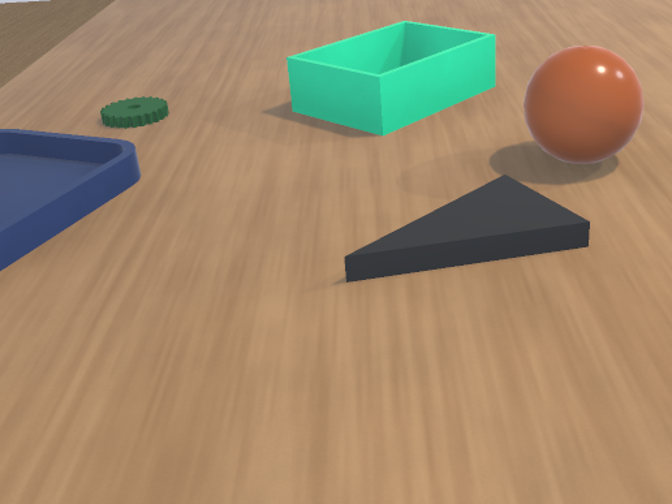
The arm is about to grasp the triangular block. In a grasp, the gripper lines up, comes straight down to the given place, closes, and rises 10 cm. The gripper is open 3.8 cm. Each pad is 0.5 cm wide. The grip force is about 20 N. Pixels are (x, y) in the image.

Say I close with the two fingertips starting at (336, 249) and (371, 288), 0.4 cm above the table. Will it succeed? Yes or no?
Yes
